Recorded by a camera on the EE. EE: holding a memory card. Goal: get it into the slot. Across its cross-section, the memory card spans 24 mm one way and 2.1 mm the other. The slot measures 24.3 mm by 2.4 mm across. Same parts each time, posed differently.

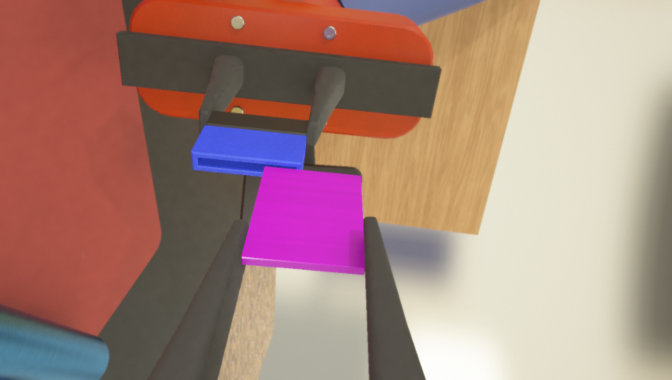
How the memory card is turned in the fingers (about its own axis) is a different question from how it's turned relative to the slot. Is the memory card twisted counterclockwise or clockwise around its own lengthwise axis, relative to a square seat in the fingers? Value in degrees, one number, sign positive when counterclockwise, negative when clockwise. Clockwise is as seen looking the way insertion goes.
-9
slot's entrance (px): [246, 167]

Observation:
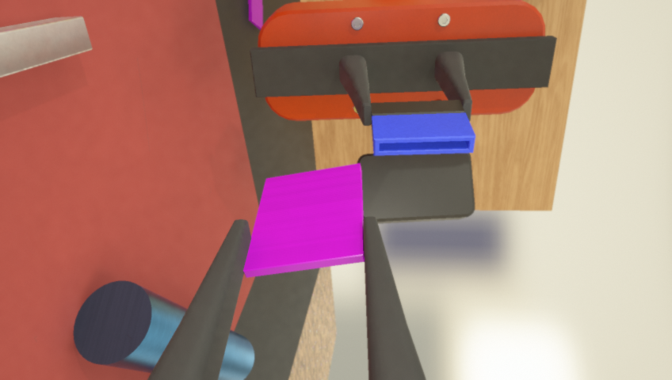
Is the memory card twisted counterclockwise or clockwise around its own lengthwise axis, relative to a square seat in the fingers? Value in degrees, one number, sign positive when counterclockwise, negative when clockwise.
9
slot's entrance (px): [423, 146]

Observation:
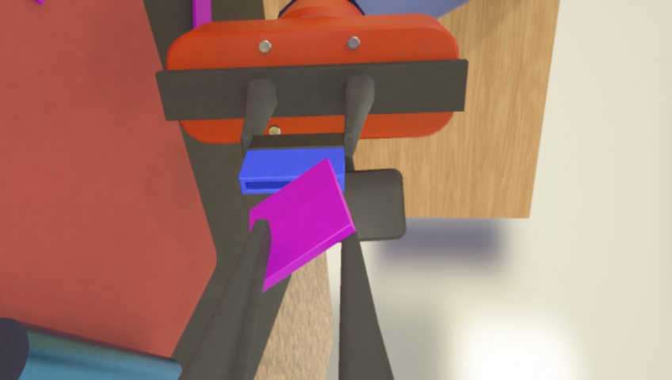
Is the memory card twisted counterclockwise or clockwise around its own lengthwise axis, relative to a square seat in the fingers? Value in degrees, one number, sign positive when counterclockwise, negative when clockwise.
31
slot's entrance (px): [291, 185]

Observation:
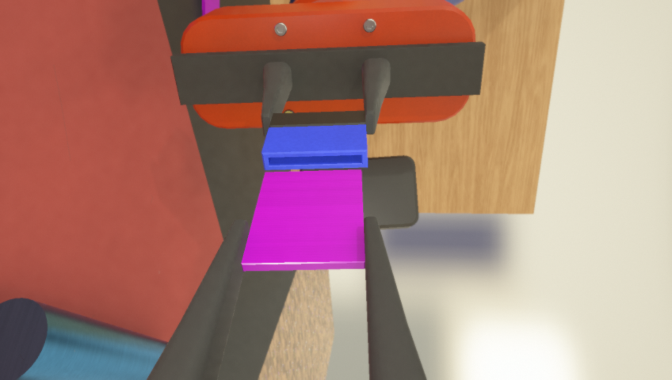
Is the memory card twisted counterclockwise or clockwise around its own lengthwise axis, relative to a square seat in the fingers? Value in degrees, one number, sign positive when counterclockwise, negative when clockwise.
0
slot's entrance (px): [314, 160]

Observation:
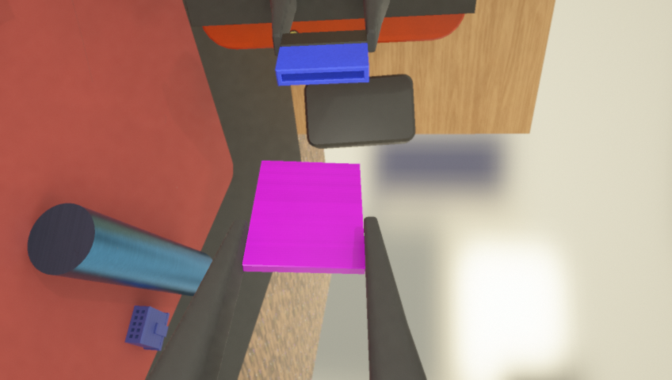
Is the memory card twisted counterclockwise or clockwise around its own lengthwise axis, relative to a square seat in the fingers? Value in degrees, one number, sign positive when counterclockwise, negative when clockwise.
-5
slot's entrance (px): [322, 76]
